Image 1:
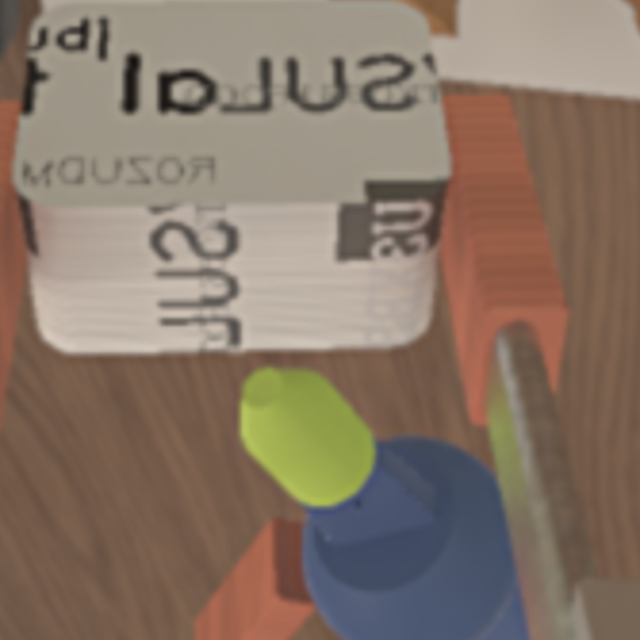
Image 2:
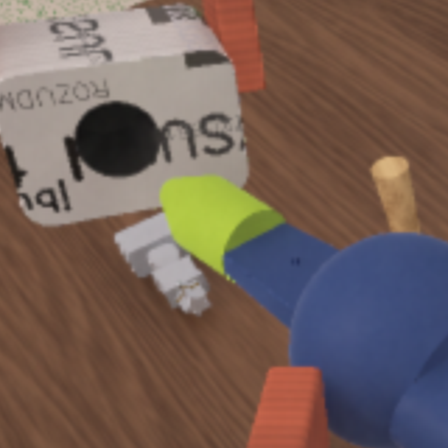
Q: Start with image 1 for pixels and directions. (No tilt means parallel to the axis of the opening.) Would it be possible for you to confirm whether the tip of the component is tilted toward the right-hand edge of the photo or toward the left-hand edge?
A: It is tilted toward the left-hand edge.
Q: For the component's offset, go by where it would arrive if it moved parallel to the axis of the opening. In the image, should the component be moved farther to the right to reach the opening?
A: No
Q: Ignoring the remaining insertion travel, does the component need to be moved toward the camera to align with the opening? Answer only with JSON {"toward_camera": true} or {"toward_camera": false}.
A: {"toward_camera": false}
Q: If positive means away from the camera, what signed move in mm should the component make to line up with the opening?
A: +2 mm
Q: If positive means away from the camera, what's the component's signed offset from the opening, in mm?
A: -2 mm
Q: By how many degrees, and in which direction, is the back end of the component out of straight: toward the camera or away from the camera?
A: 5.1°, away from the camera
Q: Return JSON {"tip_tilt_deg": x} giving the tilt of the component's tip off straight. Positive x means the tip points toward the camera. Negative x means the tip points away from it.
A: {"tip_tilt_deg": 5.1}
